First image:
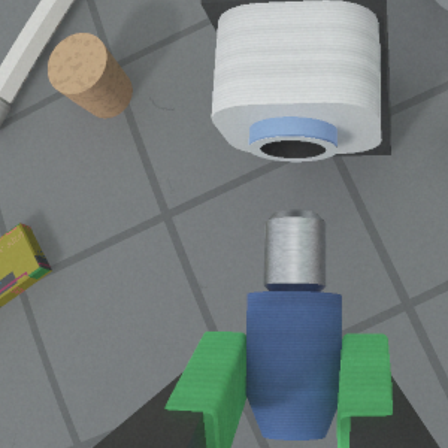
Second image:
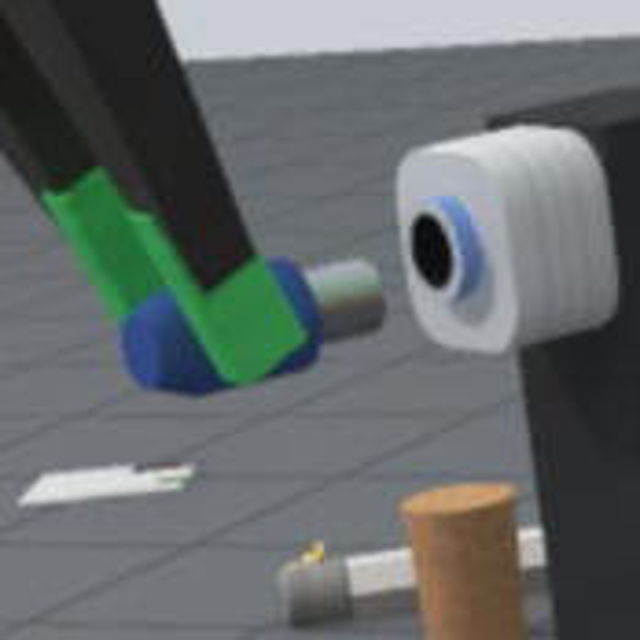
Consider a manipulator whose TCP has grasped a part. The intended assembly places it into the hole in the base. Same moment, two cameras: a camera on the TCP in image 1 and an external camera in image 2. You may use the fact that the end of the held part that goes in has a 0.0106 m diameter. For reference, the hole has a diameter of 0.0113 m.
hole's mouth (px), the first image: (293, 149)
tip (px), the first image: (295, 214)
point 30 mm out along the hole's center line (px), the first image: (290, 327)
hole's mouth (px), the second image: (431, 251)
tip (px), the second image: (374, 294)
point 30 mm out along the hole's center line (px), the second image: (251, 294)
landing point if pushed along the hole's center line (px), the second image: (435, 279)
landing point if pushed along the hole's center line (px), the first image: (296, 155)
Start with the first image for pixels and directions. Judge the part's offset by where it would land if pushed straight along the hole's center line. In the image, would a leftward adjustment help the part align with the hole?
Yes
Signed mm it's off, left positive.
-0.7 mm
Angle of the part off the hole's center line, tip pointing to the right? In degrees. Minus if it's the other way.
0
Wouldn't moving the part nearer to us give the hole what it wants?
Yes
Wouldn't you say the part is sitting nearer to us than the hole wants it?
No
